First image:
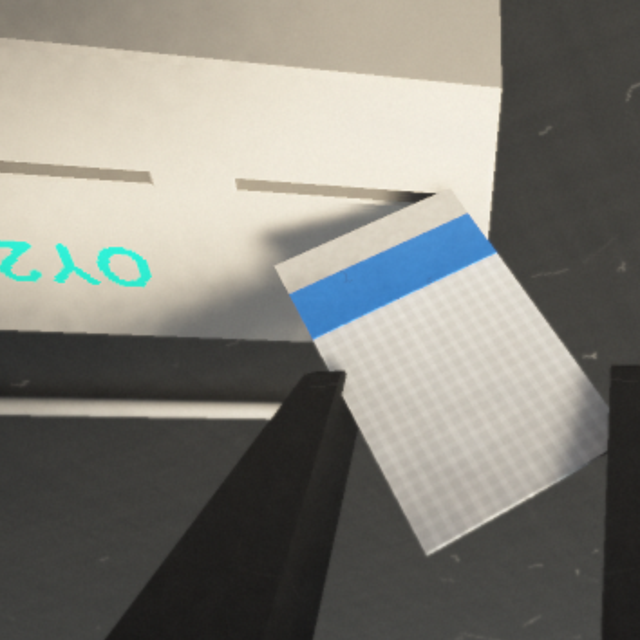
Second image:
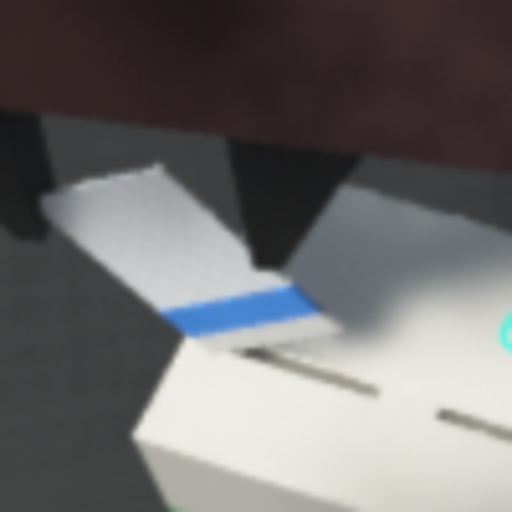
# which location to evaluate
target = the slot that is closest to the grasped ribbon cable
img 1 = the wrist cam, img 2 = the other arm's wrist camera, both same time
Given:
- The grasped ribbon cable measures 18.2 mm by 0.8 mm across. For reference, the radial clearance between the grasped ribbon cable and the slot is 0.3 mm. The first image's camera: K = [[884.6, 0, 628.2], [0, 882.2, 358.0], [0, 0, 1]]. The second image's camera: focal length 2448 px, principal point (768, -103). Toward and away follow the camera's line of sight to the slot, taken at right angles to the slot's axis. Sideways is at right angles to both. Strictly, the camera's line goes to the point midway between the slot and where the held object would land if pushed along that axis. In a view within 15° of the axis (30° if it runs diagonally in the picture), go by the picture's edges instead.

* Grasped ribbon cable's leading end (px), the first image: (365, 228)
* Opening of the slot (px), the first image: (337, 193)
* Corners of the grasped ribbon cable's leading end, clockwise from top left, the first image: (274, 265), (450, 188), (451, 193), (277, 271)
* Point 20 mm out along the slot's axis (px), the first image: (314, 352)
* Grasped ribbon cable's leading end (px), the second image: (275, 341)
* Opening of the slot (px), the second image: (303, 368)
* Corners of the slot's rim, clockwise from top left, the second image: (233, 339), (381, 386), (375, 397), (227, 349)
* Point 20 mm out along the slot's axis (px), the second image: (274, 285)
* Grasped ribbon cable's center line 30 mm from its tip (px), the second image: (113, 201)
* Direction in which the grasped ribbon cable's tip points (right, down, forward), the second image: [0.45, 0.62, 0.65]
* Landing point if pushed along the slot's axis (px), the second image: (282, 357)
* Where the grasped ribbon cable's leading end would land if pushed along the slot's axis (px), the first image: (369, 198)
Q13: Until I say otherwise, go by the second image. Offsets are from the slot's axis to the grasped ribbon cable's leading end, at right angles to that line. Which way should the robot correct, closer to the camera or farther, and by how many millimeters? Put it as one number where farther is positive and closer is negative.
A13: -2 mm
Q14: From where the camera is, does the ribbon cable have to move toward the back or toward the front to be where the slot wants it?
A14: front
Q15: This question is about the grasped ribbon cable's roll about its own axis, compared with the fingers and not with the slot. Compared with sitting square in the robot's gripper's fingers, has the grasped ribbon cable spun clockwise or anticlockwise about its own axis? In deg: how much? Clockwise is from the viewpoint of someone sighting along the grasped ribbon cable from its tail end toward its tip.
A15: Clockwise, 1°
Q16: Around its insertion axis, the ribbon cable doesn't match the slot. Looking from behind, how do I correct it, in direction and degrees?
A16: Clockwise by 14°
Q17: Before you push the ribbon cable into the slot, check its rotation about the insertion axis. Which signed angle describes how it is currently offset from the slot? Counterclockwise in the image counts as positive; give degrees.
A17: +14°
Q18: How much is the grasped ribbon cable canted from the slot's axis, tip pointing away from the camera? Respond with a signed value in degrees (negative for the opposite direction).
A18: -17
